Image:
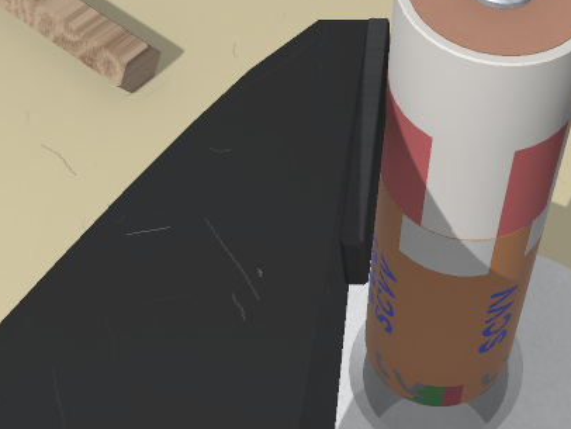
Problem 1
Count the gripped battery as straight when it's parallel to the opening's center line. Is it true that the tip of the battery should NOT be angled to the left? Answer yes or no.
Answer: yes
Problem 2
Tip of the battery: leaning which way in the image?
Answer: Left
